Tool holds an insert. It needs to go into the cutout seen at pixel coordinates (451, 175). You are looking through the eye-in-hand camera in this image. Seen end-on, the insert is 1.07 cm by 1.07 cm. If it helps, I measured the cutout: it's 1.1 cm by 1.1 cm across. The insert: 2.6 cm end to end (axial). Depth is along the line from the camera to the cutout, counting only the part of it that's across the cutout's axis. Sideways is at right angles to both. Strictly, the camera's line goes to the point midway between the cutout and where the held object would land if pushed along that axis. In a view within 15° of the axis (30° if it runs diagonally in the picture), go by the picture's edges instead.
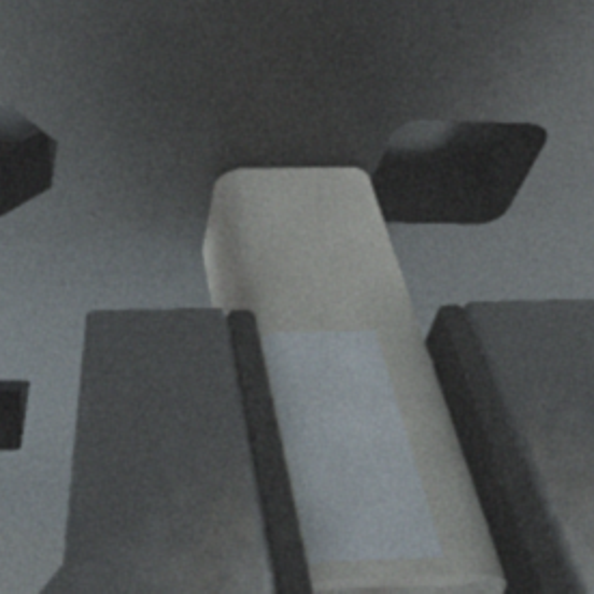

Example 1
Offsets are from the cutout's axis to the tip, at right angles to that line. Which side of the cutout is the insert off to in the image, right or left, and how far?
Left, 11.9 mm

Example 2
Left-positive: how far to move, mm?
-11.9 mm

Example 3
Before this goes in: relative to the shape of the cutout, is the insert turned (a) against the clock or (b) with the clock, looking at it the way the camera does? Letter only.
a

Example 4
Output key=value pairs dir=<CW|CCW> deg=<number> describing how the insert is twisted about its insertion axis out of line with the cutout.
dir=CCW deg=4

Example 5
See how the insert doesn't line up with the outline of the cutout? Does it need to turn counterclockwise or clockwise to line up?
clockwise
